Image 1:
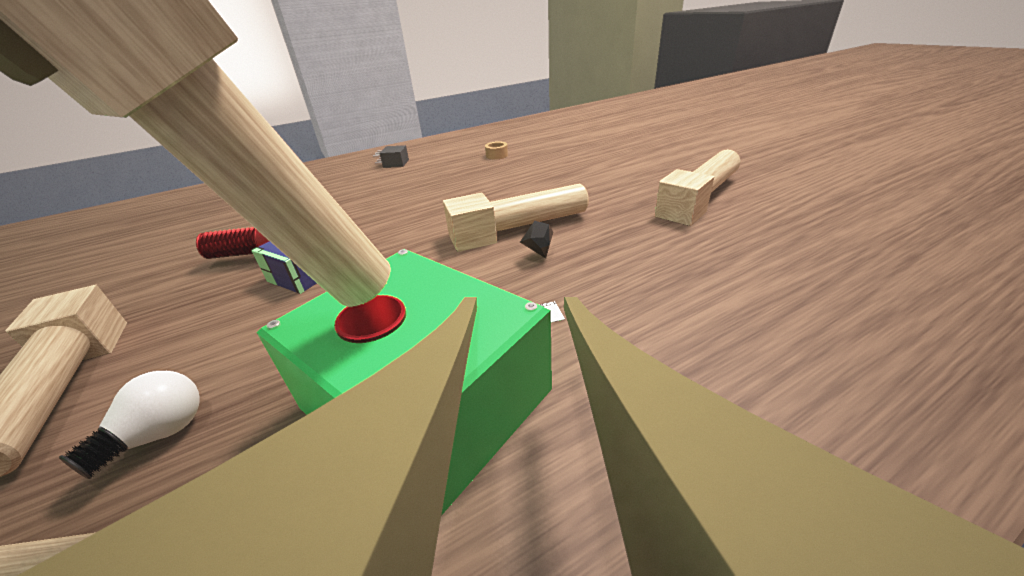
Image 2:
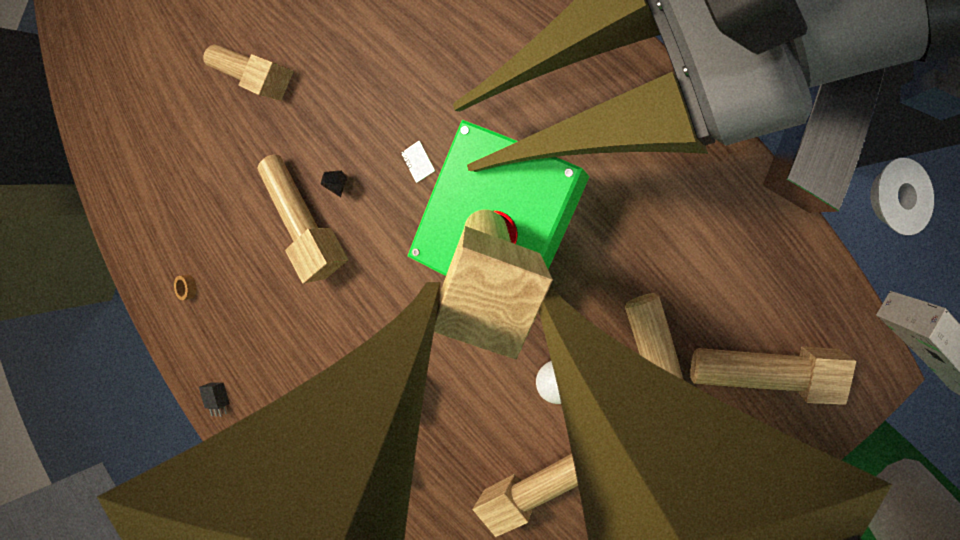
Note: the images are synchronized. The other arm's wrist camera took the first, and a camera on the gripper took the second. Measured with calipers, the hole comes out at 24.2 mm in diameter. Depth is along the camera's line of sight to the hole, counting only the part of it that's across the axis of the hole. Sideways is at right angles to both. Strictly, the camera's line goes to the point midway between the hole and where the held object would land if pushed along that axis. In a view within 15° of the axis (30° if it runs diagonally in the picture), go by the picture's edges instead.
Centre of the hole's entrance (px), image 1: [370, 314]
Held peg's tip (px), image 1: [366, 284]
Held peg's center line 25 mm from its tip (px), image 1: [320, 237]
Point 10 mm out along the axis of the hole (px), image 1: [362, 294]
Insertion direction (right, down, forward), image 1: [0.07, 0.81, 0.58]
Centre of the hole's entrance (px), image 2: [493, 234]
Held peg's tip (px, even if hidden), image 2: [485, 229]
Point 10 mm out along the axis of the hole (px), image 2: [487, 235]
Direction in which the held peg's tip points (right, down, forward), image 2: [0.00, -0.30, 0.95]
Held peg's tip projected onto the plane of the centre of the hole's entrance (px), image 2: [493, 229]
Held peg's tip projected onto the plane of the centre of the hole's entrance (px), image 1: [376, 315]
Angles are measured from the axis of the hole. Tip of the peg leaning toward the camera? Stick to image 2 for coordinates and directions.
No
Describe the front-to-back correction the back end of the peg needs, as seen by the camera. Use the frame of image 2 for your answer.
Leaning away from the camera
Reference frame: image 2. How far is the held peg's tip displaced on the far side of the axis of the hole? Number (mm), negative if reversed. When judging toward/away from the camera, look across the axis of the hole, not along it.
-0.3
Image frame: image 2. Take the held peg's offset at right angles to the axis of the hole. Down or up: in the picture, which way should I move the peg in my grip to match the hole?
down
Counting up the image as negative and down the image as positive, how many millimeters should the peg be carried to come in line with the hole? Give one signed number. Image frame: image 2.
+3.0 mm
